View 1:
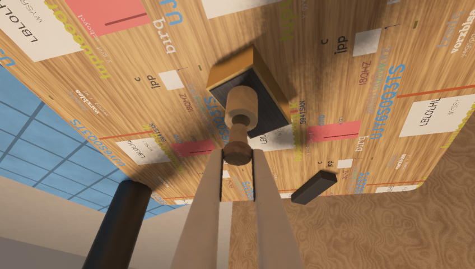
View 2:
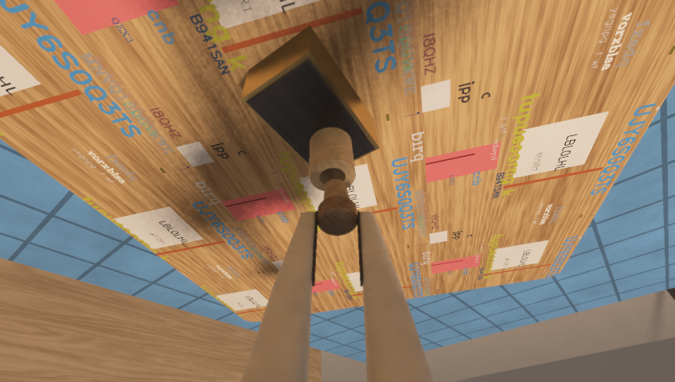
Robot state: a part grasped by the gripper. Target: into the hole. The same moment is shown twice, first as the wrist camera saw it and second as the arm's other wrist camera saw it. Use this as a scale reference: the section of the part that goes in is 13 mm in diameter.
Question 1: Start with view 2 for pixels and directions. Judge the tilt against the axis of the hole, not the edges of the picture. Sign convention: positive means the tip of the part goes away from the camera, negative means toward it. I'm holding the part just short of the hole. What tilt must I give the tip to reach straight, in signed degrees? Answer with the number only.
-7.9
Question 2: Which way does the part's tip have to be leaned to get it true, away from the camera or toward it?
Toward
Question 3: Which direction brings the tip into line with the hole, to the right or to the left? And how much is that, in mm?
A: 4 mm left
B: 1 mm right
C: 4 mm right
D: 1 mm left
D
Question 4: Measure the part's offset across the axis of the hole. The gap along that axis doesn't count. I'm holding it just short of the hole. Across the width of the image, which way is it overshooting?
To the right.
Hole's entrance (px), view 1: [240, 121]
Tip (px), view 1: [238, 128]
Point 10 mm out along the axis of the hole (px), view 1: [240, 131]
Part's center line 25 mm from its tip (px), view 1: [237, 159]
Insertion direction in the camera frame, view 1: [0.05, -0.75, 0.66]
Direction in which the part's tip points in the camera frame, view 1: [0.05, -0.83, 0.55]
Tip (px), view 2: [335, 187]
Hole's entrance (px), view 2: [332, 177]
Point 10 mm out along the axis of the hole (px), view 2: [333, 191]
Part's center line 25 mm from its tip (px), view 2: [337, 222]
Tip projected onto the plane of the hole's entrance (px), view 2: [334, 177]
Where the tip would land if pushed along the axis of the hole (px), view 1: [239, 121]
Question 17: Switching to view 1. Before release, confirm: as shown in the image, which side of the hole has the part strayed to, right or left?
Left
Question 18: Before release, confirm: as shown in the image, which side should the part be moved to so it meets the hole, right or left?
Right
